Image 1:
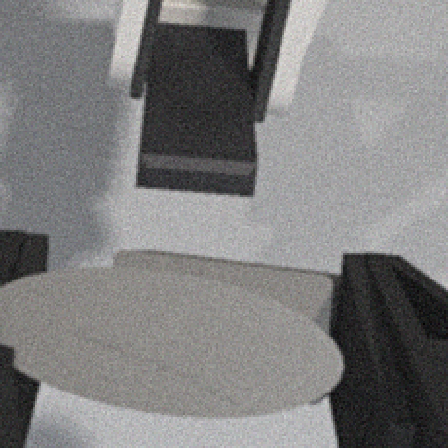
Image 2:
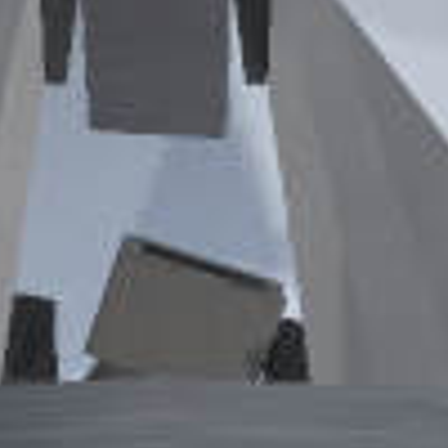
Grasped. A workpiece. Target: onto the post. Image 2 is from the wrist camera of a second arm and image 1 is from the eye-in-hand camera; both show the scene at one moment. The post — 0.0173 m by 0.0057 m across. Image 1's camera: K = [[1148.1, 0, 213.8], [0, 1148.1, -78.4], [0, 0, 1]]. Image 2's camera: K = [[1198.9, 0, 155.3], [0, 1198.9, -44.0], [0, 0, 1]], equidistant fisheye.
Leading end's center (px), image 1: (241,317)
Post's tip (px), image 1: (196,180)
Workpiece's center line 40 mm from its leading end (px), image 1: (159,339)
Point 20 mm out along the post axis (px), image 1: (195,264)
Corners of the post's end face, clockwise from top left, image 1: (146,167), (248,175), (246,193), (145,185)
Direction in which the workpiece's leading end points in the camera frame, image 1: [0.20, 0.28, 0.94]
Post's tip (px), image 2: (159,127)
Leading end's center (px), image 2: (203,266)
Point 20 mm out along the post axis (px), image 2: (161,238)
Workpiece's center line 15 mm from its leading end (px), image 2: (170,360)
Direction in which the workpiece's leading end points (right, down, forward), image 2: [0.31, -0.95, 0.02]
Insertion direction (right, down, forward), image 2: [-0.01, -0.85, -0.52]
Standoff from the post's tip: 27 mm
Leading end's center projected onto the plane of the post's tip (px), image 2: (205,120)
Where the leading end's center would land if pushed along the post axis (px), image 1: (235,195)
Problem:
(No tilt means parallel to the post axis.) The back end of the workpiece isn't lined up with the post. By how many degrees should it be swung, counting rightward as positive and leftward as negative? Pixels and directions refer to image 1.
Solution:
+11.6°
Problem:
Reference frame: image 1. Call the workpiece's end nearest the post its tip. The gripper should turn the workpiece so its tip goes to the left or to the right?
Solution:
So the tip goes to the left.
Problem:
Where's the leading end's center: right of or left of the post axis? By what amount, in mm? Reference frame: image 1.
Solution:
Right, 6 mm
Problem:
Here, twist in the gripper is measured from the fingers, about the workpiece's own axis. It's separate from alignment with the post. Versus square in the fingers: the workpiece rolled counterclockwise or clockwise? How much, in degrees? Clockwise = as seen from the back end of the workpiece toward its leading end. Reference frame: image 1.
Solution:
Clockwise, 3.2°
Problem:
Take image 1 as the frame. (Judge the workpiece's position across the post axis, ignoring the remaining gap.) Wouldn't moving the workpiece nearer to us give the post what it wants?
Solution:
Yes
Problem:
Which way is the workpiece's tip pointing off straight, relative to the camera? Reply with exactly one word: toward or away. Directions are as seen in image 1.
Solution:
away
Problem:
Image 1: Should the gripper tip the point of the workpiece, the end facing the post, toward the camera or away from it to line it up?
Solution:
Toward the camera
